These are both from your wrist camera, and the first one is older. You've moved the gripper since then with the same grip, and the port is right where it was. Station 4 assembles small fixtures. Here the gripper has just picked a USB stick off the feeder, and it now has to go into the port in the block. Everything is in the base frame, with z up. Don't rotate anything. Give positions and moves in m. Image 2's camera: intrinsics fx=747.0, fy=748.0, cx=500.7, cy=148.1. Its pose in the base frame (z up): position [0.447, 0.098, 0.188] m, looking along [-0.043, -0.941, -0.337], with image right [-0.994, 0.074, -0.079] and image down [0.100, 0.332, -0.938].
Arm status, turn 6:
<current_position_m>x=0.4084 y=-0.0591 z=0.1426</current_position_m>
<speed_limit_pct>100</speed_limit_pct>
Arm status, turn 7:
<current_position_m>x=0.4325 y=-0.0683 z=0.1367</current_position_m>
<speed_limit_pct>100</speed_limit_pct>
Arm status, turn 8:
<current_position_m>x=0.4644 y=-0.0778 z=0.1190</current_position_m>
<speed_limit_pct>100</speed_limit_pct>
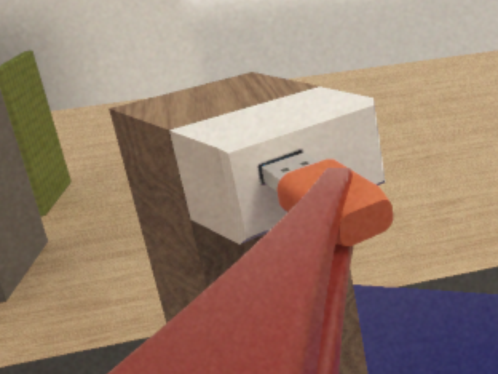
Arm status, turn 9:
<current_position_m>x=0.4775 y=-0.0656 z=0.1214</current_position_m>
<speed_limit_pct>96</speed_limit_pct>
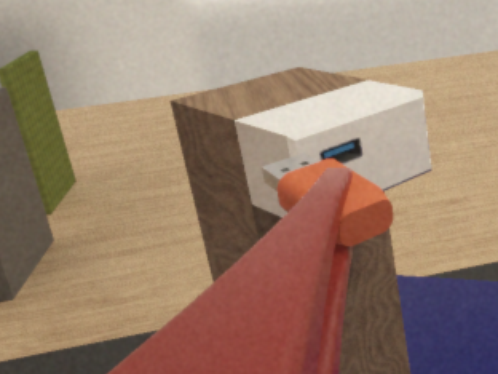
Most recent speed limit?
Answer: 96%
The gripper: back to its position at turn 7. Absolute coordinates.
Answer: x=0.4325 y=-0.0683 z=0.1367
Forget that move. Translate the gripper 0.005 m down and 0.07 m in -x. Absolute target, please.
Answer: x=0.4075 y=-0.0656 z=0.1164
